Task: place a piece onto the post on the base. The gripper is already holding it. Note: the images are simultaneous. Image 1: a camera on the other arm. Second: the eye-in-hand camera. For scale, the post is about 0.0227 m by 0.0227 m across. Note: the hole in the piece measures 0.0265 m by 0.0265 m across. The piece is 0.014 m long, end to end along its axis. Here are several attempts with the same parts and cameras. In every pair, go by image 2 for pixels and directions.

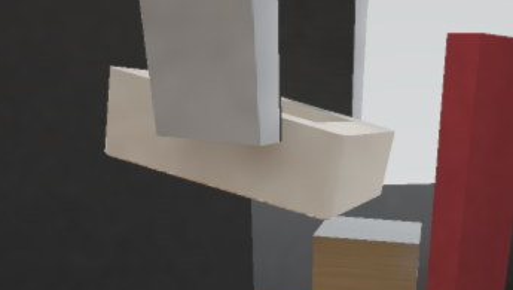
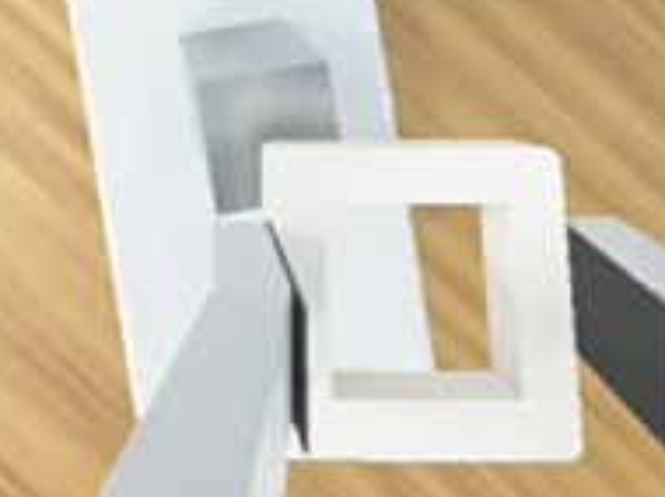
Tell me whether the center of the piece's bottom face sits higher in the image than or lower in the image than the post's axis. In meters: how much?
lower, 0.0187 m
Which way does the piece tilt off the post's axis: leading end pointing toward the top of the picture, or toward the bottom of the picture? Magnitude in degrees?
down, 10.2°
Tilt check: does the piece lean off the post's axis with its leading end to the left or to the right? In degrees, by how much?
right, 2.1°
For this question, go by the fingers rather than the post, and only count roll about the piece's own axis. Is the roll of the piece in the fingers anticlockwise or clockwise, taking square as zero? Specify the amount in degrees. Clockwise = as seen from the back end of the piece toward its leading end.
clockwise, 0.2°
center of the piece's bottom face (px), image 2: (399, 278)
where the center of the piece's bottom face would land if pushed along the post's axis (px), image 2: (380, 250)

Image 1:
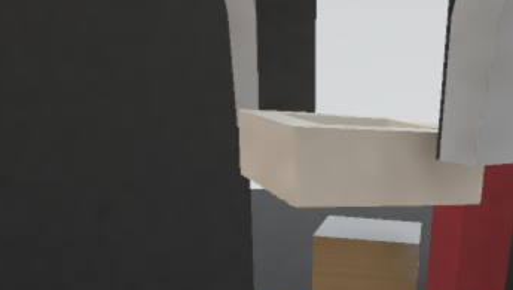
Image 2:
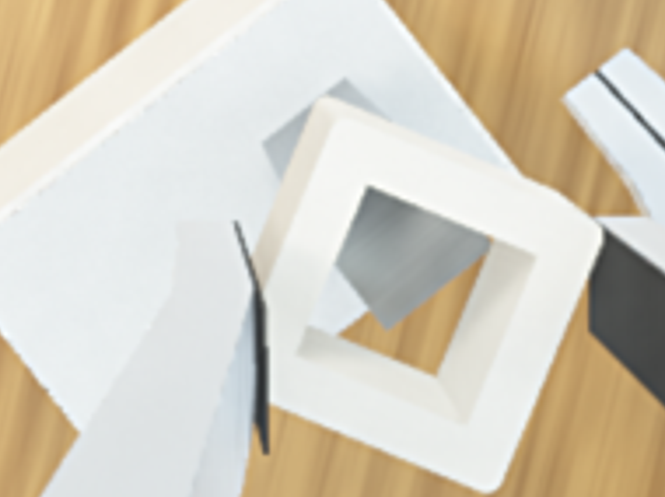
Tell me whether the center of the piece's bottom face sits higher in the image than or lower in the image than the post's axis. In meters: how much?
lower, 0.0019 m
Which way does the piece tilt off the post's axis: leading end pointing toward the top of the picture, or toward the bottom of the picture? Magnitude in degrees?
0.0°
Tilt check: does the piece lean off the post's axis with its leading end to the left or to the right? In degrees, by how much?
0.0°
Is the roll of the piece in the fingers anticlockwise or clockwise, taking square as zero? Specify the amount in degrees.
clockwise, 23.2°
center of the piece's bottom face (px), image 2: (390, 266)
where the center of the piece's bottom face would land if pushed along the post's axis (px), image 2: (376, 246)

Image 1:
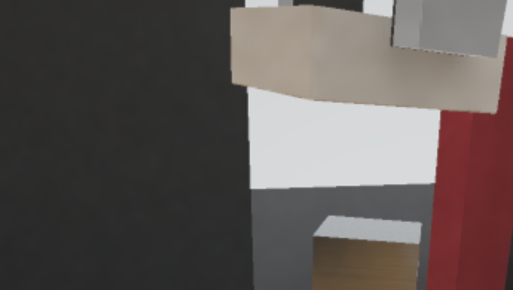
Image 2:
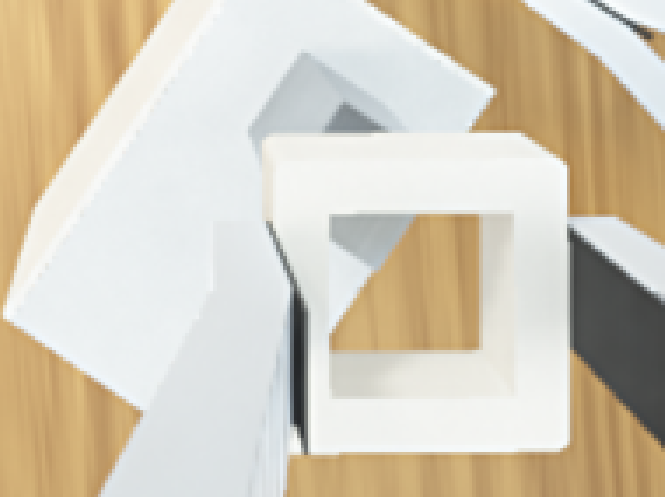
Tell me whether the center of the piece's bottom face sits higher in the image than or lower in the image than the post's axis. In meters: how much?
lower, 0.0037 m
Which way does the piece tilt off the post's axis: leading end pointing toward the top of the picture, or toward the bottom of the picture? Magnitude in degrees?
down, 0.8°
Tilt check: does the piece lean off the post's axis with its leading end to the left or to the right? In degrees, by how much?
left, 1.3°
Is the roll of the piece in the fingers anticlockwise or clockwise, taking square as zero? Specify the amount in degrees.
0.0°
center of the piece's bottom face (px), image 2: (395, 266)
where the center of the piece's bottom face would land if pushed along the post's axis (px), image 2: (359, 206)

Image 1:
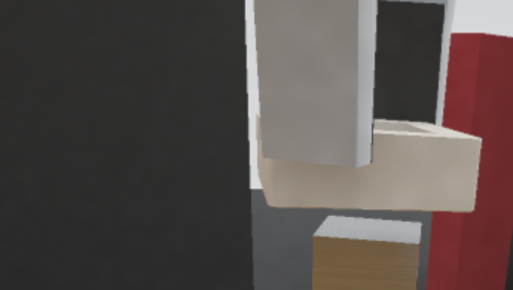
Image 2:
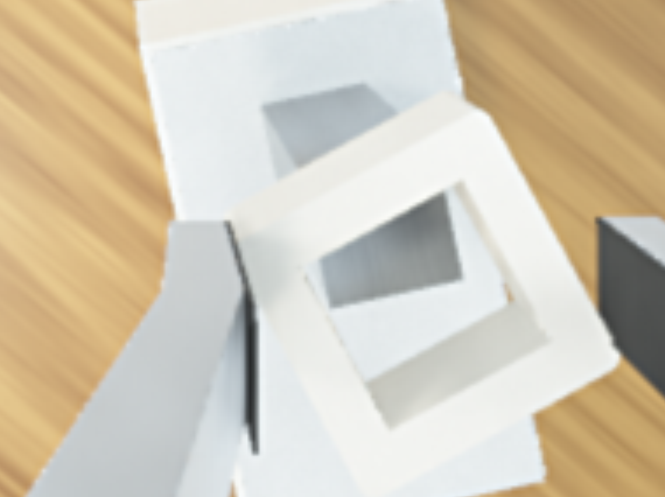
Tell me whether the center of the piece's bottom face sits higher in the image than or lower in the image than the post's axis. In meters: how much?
lower, 0.0033 m
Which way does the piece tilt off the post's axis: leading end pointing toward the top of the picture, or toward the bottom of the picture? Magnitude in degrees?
0.0°
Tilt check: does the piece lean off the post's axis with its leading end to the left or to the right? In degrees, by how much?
0.0°
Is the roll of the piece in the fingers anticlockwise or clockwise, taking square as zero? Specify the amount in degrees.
anticlockwise, 28.3°
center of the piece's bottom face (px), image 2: (398, 266)
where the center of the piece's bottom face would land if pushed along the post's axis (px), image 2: (385, 247)
